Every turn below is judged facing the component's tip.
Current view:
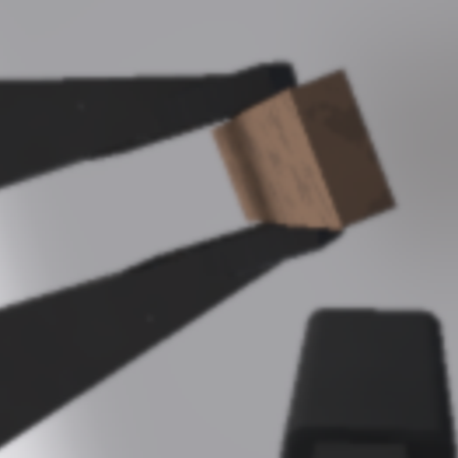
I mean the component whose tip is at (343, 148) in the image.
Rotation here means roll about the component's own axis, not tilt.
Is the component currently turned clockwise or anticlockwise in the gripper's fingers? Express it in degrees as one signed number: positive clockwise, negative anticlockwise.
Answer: -4

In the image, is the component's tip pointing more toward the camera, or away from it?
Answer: Toward

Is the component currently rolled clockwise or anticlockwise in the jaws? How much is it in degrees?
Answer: 4 degrees anticlockwise
